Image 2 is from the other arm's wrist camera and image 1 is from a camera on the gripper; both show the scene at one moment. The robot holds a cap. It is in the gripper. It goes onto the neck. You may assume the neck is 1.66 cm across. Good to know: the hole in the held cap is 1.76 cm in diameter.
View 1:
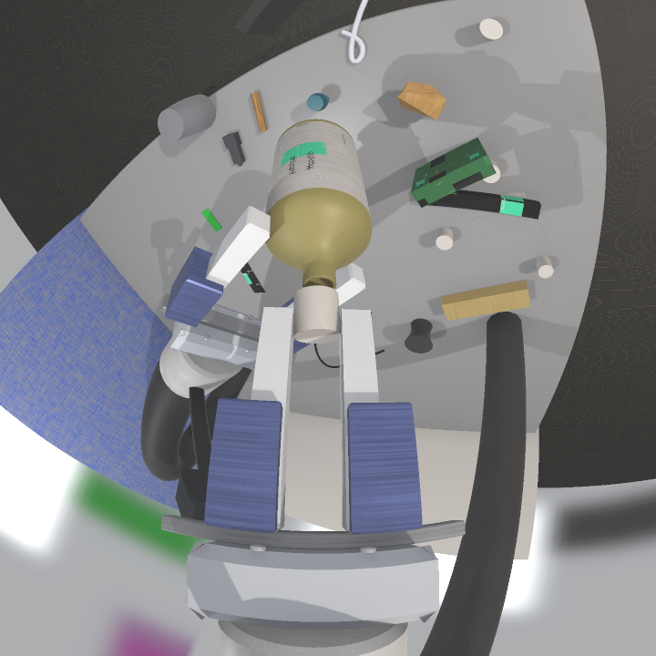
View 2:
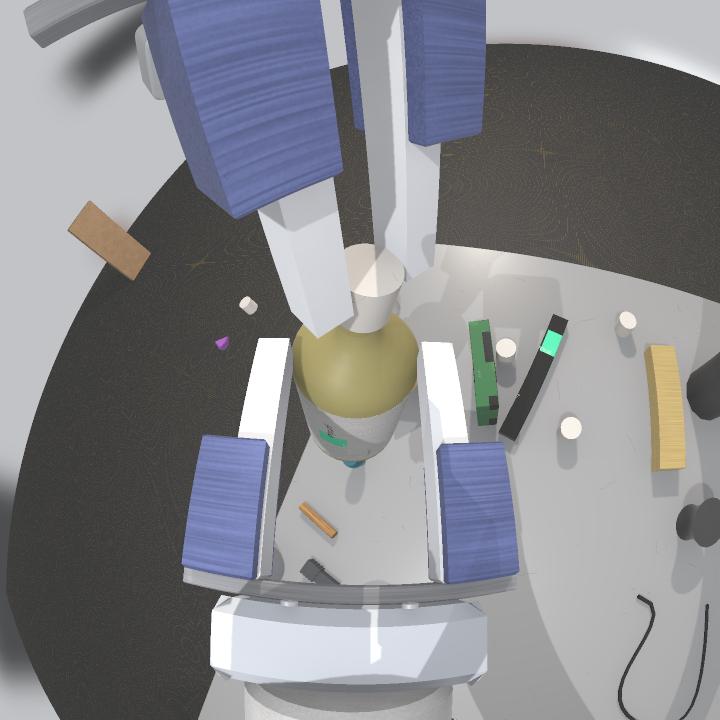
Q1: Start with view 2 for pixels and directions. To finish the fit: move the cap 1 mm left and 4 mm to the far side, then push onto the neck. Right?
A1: Not yet. Tilt the cap's back end 5 degrees left and 5 degrees to the far side, pivoting on its leading end. Then make that move, and guide it straight on.
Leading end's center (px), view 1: (316, 295)
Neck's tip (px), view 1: (319, 286)
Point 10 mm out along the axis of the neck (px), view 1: (320, 303)
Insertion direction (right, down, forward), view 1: [-0.04, -0.90, 0.44]
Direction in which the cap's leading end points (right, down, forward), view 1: [-0.05, -0.94, 0.33]
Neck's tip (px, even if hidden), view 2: (358, 305)
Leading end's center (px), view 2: (361, 307)
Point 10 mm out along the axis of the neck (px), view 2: (359, 286)
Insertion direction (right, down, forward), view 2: [-0.04, 0.51, 0.86]
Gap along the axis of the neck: 3 mm
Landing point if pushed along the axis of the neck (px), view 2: (360, 312)
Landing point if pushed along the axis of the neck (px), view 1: (315, 290)
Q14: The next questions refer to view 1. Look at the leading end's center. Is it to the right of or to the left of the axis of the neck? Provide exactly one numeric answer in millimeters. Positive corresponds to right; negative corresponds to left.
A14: -2
